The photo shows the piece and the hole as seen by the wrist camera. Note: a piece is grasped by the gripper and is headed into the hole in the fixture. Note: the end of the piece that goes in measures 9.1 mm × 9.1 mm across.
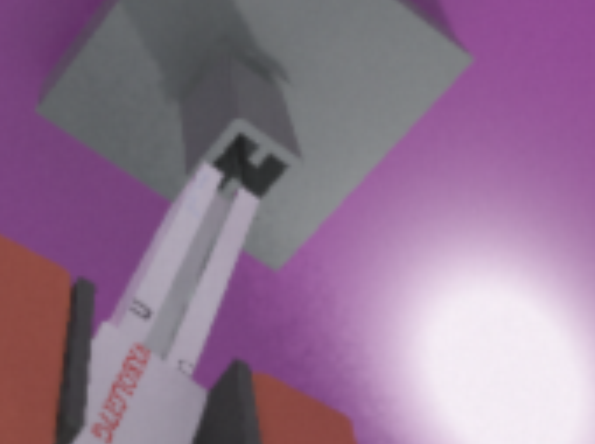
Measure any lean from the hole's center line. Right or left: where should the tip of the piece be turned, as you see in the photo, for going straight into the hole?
left
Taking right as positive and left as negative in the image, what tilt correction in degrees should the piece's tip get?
-15°
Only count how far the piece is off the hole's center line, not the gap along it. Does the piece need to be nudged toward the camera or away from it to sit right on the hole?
Away from it
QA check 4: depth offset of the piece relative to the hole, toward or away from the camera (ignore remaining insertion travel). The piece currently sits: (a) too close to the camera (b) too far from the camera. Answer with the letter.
a
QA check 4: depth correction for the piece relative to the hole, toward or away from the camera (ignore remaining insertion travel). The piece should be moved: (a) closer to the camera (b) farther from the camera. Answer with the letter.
b
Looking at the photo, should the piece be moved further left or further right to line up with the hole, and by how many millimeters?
Further right, 5.1 mm
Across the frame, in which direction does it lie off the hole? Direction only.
left
